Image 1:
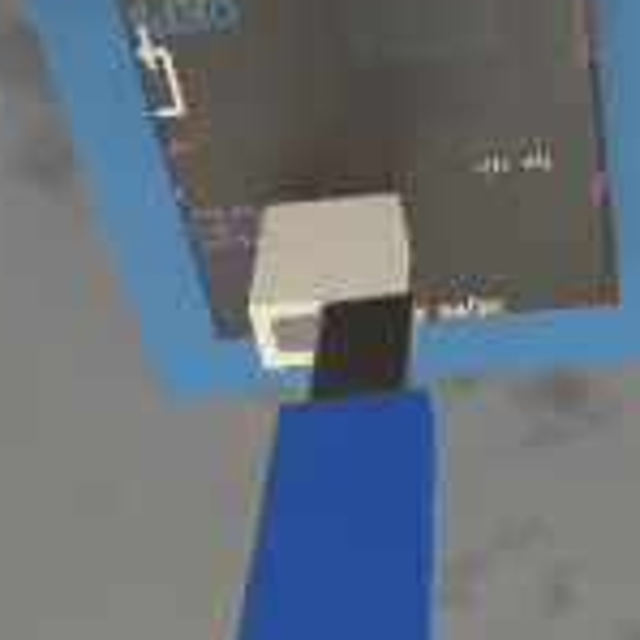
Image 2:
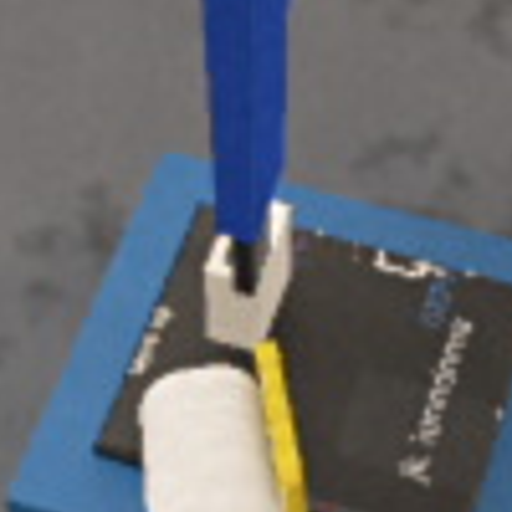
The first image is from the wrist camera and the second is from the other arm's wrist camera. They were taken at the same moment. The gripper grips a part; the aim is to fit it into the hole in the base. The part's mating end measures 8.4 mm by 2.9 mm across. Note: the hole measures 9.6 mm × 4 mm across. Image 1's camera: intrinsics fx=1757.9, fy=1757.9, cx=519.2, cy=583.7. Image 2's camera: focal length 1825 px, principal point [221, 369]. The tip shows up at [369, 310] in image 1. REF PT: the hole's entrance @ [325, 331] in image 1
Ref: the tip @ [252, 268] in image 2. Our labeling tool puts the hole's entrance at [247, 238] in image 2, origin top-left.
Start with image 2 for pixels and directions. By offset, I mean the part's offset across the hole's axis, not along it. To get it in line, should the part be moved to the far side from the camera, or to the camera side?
To the far side from the camera, 5 mm.
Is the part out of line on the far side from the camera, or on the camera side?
On the camera side, 5 mm.
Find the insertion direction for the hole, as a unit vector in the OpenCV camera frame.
[0.02, 0.52, 0.85]
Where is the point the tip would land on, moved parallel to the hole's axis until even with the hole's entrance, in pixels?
[252, 269]
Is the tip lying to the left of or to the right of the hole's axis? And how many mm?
0 mm
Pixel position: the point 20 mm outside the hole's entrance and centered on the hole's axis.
[245, 134]
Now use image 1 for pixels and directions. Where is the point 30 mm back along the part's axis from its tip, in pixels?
[343, 556]
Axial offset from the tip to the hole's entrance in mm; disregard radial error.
0 mm
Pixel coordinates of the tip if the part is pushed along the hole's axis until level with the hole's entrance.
[369, 309]
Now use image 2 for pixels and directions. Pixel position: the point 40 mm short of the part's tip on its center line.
[247, 45]
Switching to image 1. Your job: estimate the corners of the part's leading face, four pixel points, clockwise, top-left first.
[320, 303], [411, 292], [417, 317], [327, 328]
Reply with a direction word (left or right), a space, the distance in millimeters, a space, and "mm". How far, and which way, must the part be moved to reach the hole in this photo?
left 4 mm
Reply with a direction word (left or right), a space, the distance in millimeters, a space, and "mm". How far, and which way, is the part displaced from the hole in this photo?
right 4 mm
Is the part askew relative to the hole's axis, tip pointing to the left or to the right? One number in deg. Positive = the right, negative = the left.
0.0
